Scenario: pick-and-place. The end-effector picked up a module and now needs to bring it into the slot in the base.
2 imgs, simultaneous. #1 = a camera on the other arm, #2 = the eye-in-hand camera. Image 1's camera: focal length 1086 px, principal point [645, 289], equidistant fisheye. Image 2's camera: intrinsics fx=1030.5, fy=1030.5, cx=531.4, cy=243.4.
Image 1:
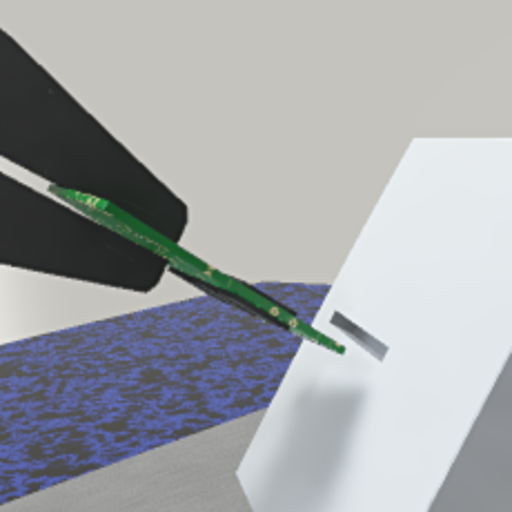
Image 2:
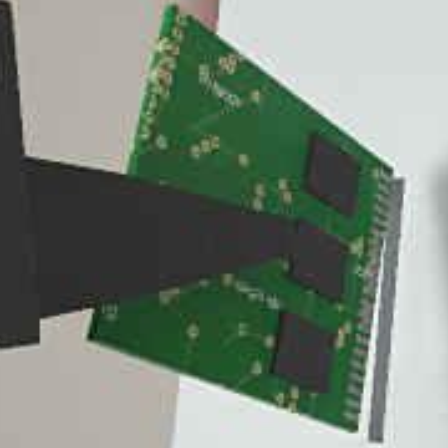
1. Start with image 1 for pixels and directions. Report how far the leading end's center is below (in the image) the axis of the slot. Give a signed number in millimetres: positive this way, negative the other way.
5
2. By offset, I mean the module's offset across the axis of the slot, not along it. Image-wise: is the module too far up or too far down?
Too far down
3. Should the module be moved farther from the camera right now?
Yes
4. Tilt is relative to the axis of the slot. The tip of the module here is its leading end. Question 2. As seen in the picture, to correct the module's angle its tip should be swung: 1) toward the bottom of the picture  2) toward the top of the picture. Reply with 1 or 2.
2
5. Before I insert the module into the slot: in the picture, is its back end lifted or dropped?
Lifted
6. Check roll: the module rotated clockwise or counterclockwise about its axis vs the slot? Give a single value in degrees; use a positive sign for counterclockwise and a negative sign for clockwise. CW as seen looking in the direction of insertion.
6
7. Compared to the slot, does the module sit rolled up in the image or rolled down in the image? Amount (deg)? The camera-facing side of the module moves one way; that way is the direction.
6° up
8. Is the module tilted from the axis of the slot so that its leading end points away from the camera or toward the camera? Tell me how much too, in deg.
14° away
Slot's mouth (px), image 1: [356, 333]
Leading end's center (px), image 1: [292, 329]
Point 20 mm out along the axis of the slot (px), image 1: [269, 287]
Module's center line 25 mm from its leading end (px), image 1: [189, 267]
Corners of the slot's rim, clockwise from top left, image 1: [335, 309], [389, 347], [381, 362], [328, 322]
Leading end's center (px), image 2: [373, 295]
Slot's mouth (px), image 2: [386, 308]
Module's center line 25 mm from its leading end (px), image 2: [272, 239]
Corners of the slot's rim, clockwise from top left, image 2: [390, 177], [405, 177], [382, 443], [367, 441]
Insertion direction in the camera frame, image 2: [0.41, 0.13, 0.90]
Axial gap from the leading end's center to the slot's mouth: 12 mm
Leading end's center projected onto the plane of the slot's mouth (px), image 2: [412, 301]
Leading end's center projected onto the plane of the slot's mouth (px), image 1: [346, 357]
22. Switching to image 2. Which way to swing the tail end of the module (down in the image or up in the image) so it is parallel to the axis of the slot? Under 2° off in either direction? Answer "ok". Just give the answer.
Down
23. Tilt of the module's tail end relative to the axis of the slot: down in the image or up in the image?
Up
